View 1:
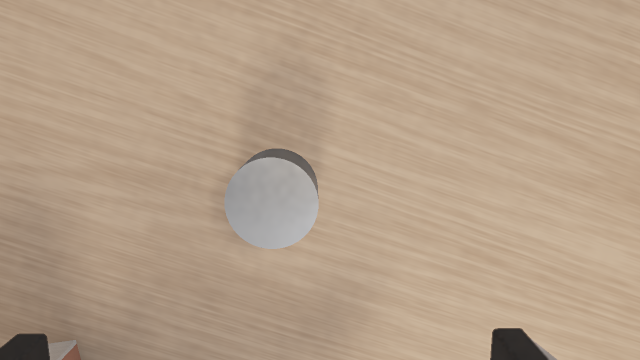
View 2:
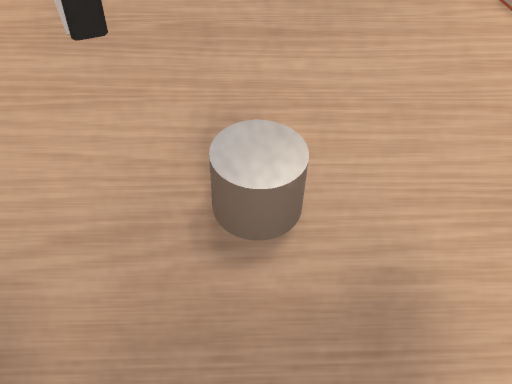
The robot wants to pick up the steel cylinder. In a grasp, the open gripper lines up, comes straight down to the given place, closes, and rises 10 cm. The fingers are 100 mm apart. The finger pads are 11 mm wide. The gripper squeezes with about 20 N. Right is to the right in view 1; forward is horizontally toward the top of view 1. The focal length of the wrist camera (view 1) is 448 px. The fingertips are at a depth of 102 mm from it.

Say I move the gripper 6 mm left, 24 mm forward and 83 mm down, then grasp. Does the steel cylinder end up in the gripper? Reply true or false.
true

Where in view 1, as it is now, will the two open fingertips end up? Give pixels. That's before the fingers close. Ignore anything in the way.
(148, 184) and (399, 182)

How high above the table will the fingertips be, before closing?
15 mm
